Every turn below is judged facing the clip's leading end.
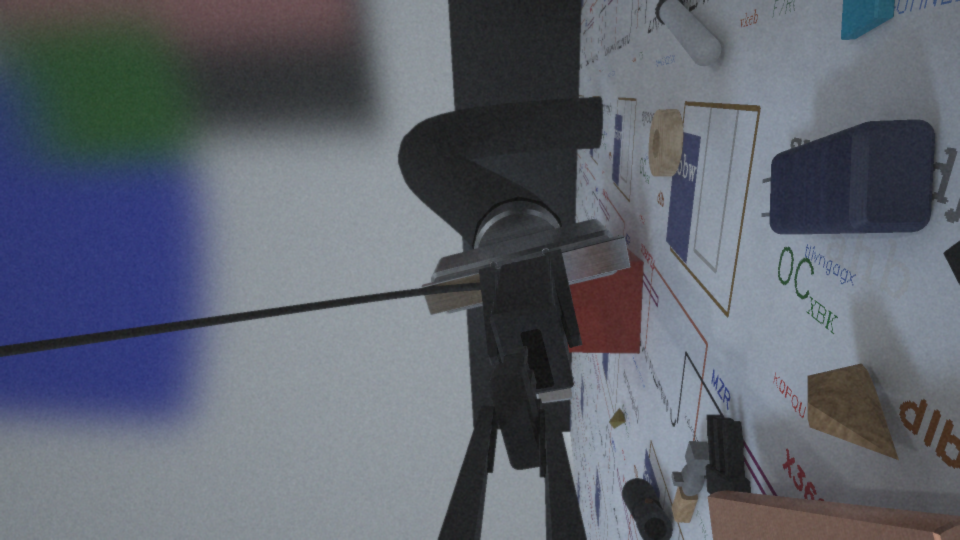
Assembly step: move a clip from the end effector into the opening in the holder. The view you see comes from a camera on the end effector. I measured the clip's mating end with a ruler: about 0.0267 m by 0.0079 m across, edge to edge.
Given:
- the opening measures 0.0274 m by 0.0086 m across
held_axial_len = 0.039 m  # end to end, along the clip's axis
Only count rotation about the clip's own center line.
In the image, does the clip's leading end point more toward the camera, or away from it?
away

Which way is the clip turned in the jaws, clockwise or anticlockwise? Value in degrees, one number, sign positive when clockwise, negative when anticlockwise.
17.2

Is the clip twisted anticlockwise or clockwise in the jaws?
clockwise
